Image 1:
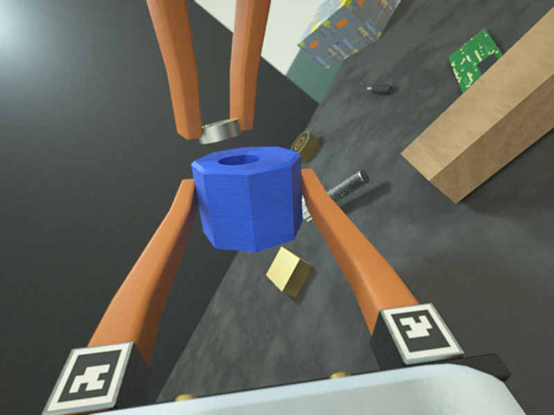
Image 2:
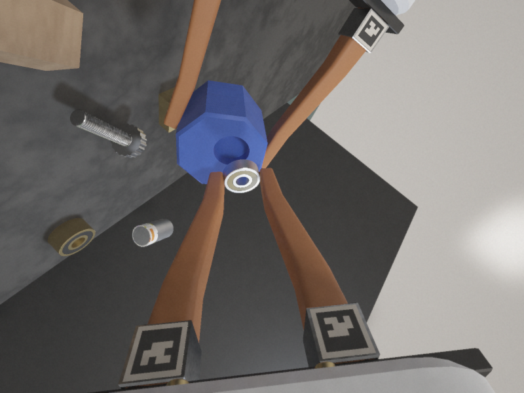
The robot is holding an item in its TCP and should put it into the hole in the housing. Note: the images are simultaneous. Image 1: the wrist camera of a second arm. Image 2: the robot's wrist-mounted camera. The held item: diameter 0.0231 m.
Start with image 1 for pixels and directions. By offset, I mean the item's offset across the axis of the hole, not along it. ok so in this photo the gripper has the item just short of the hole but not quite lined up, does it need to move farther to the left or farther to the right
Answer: farther to the right

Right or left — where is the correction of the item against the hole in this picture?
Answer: Right

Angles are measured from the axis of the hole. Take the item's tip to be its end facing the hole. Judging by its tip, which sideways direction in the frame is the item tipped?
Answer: Right

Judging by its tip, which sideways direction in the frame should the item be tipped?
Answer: Left

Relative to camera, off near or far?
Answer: Far

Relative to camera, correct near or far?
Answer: Near
